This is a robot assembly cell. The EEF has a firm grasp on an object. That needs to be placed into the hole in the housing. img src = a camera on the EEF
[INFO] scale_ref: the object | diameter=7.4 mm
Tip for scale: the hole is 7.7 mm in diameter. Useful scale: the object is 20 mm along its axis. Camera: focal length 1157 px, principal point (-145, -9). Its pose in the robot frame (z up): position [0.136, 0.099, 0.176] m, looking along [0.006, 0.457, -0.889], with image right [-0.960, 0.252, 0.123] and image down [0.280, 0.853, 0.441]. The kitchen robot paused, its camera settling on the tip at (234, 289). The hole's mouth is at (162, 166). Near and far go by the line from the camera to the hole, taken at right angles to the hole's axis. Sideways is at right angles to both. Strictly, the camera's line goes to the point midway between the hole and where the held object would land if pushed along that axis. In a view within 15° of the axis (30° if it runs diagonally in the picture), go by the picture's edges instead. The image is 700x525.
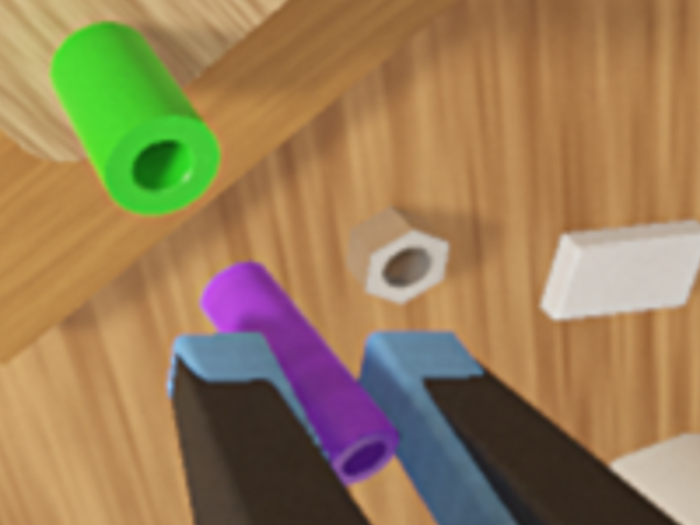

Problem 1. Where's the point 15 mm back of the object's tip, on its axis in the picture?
(329, 412)
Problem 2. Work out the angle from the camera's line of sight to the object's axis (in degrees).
58.5°
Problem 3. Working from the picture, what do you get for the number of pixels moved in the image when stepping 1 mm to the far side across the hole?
6.3
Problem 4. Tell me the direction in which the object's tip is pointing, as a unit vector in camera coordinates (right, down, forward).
[-0.30, -0.53, 0.80]
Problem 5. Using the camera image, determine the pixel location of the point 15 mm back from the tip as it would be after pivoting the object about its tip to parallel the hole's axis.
(306, 404)
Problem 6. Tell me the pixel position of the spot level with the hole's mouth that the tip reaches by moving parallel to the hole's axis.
(133, 125)
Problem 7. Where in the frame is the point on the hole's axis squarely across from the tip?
(267, 334)
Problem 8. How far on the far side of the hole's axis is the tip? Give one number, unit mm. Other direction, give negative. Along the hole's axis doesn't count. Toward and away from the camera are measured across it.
-7.8
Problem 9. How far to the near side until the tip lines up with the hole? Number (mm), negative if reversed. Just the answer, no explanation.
-7.8
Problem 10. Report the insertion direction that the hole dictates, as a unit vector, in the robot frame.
[0.00, 0.00, -1.00]
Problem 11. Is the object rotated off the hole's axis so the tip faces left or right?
Left
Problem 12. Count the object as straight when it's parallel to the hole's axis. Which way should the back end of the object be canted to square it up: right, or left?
It should be canted left.
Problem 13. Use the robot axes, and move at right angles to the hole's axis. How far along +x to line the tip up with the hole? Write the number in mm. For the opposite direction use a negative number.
-2.7
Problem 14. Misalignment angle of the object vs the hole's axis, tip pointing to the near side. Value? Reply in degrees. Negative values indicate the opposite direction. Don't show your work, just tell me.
11.1
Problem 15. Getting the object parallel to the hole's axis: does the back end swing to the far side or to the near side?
Near side
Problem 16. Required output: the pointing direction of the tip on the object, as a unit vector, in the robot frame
[0.14, -0.16, -0.98]
